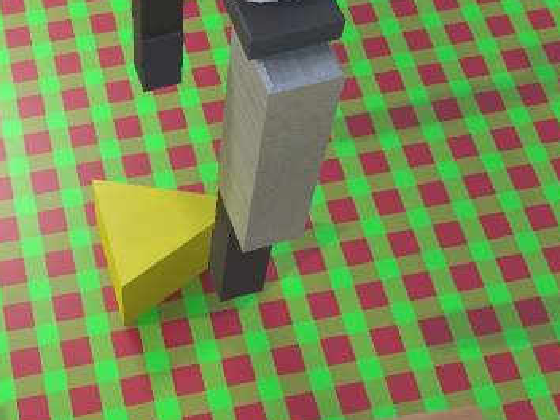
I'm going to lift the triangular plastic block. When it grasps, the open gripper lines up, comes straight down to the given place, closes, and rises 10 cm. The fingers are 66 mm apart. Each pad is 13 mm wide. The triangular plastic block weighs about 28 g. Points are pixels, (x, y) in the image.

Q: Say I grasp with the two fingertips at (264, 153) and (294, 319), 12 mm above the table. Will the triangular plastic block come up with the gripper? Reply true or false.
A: false
